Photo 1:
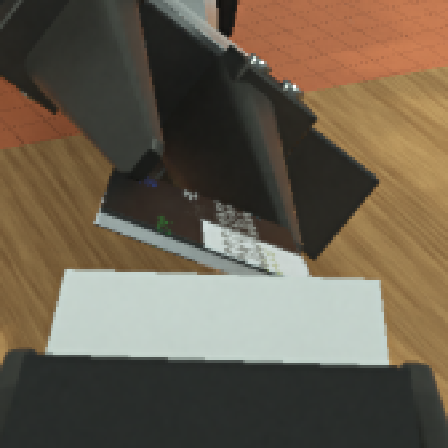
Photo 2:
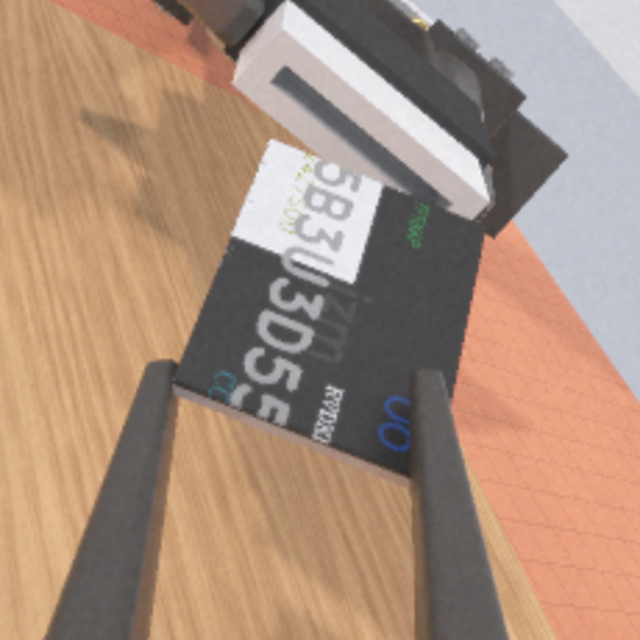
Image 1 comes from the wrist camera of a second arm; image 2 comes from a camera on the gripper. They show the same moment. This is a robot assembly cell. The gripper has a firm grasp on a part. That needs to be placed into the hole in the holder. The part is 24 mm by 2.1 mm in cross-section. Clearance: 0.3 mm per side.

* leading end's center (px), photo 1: [205, 255]
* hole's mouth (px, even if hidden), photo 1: [221, 308]
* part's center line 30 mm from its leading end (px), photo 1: [199, 206]
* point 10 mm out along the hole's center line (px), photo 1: [225, 247]
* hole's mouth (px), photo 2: [362, 143]
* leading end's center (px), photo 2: [375, 187]
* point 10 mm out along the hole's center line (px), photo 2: [364, 176]
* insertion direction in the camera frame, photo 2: [0.02, -0.29, 0.96]
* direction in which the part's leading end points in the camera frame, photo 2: [0.24, -0.61, 0.76]
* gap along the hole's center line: 0.009 m
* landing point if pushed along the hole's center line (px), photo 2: [373, 157]
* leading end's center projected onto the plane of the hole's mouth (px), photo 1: [200, 311]

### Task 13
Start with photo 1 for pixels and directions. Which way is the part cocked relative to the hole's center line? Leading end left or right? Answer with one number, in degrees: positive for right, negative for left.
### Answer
+3

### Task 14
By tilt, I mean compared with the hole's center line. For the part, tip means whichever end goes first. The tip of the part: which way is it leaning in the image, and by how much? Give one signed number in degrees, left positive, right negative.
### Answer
-3°

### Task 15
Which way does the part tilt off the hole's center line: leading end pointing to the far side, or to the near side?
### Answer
near side

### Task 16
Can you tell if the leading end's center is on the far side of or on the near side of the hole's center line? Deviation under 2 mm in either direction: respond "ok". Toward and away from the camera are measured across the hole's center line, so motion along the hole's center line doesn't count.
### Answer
ok

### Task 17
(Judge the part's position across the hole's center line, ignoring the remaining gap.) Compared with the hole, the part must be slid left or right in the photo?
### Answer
Right

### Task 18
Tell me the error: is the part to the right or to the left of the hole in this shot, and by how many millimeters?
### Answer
To the left, 2 millimeters

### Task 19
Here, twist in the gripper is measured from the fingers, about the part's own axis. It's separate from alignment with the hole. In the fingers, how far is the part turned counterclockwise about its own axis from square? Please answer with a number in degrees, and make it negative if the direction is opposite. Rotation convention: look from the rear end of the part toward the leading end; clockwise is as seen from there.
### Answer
-17

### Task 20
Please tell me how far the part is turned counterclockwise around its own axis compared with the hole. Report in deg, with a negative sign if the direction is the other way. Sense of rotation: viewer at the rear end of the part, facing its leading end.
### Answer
+21

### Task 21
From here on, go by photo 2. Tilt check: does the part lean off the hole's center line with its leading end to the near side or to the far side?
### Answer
near side

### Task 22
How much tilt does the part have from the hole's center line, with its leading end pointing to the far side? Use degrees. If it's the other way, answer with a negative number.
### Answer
-21

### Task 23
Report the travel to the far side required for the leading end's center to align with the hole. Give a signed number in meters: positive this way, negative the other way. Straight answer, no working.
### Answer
-0.002

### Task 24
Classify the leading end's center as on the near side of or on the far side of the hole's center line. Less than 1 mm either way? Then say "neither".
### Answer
far side
